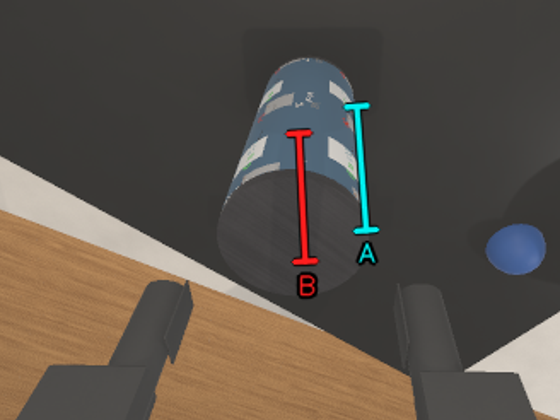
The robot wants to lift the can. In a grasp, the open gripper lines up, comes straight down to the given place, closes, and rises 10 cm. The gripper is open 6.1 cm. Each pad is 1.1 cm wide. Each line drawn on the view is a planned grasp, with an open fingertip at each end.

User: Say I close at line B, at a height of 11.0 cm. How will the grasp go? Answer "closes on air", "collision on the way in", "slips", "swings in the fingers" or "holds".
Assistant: holds
